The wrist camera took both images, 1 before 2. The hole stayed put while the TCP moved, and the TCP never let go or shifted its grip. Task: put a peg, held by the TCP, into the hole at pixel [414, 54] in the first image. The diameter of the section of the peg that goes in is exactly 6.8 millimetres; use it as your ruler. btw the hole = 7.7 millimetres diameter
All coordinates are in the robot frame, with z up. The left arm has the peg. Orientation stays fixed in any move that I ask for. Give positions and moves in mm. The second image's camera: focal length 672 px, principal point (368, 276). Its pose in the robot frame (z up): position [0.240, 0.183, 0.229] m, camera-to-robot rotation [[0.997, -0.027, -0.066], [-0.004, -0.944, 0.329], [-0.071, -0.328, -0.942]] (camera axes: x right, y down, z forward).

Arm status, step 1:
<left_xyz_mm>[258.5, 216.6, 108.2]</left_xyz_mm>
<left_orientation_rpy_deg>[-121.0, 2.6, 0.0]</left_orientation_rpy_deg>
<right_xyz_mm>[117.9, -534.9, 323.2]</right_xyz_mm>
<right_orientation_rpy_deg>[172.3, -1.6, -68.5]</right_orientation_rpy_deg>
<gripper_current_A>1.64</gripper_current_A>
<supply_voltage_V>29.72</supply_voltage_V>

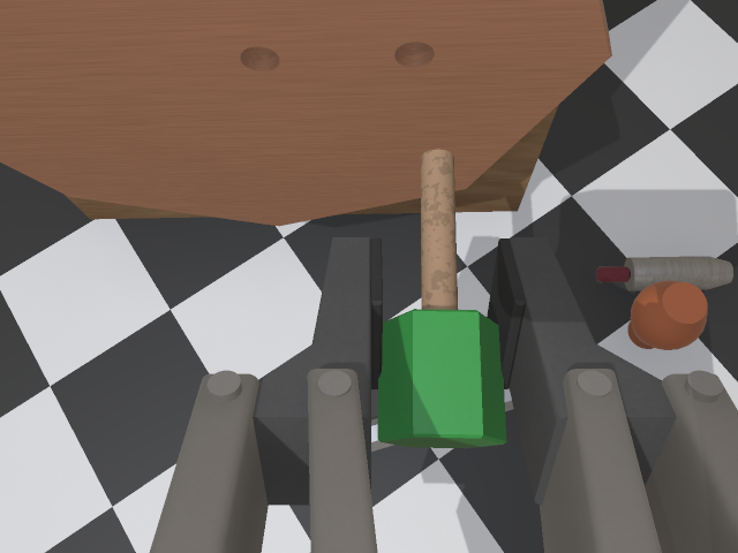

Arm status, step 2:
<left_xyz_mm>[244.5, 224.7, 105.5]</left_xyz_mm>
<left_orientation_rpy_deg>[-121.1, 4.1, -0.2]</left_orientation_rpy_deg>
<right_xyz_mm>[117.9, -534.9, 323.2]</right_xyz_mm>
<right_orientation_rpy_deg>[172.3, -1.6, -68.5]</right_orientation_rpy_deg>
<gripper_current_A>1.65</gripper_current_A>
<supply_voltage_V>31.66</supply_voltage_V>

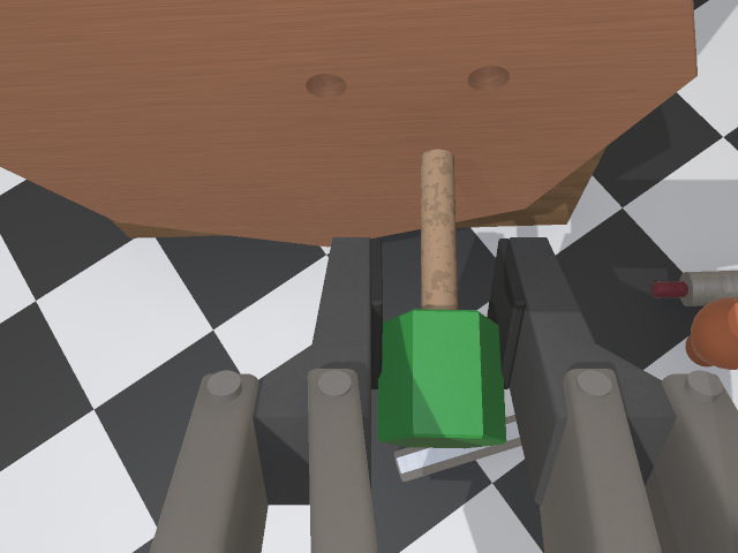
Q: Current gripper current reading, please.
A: 1.65 A

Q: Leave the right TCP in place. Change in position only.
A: [0.0, 0.0, 0.0]
